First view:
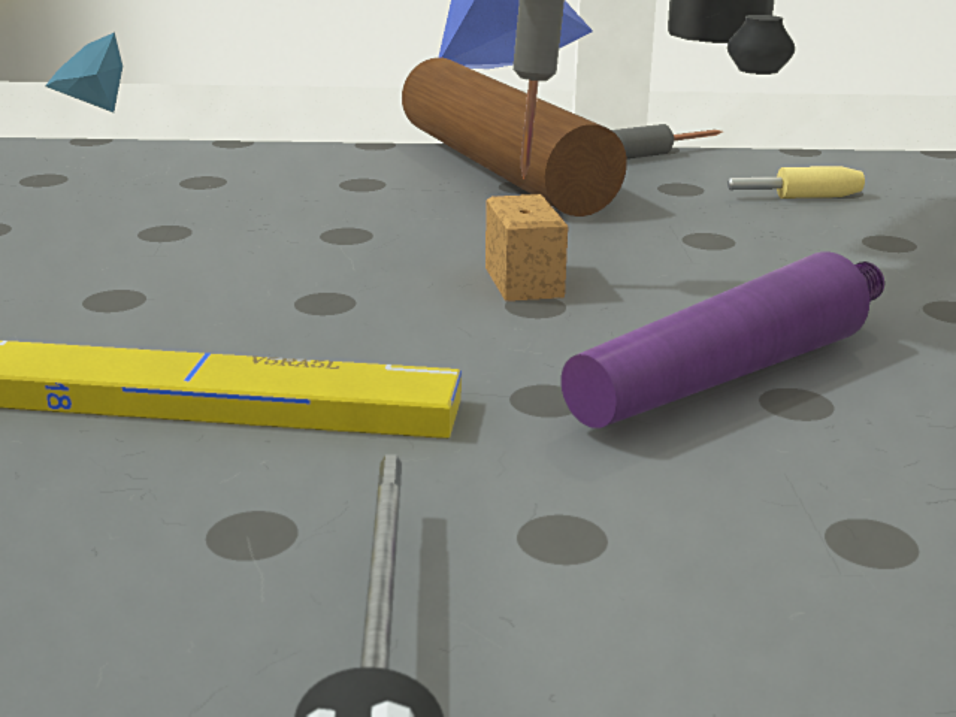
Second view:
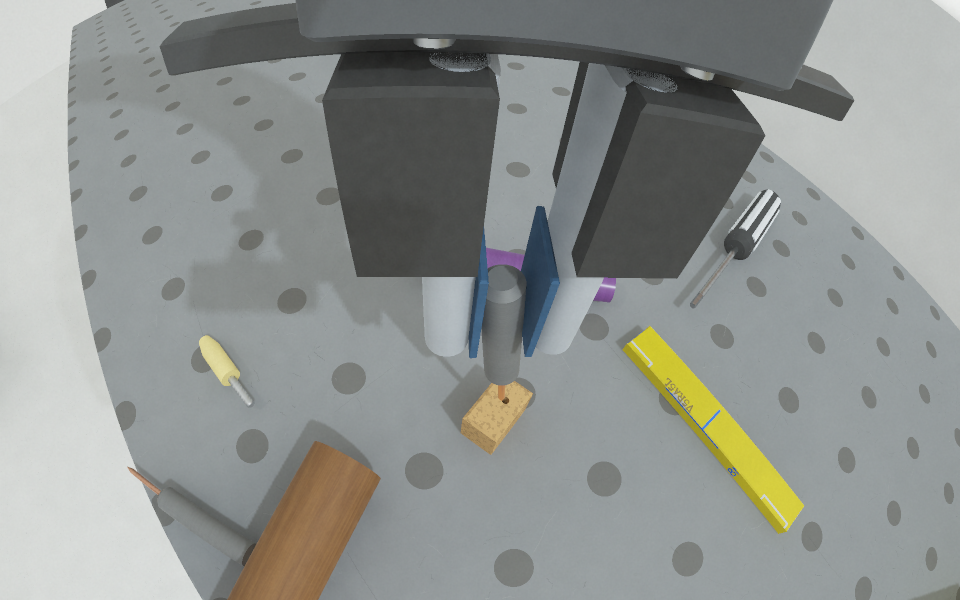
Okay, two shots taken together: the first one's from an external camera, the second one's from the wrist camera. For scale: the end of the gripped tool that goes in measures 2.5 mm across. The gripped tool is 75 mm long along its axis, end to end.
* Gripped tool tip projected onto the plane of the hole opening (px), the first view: (522, 207)

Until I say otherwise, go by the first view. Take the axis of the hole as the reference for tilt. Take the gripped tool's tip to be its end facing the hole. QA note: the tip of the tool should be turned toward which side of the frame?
Right

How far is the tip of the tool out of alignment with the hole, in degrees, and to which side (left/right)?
4 degrees, left

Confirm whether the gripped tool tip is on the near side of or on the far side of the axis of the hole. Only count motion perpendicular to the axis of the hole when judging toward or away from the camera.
Far side
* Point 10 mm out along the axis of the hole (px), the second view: (509, 390)
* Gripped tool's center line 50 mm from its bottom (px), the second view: (502, 334)

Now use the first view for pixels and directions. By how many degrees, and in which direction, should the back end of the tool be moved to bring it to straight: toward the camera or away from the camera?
5°, toward the camera

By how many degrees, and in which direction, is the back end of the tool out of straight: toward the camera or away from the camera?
5°, away from the camera
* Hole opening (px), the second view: (505, 400)
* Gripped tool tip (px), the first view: (523, 178)
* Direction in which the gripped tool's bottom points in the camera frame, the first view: [-0.09, 0.94, 0.33]
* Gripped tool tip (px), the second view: (501, 400)
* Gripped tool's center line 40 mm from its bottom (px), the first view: (540, 18)
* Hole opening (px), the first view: (525, 211)
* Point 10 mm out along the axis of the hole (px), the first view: (526, 173)
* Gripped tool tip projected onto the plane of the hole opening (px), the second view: (499, 407)
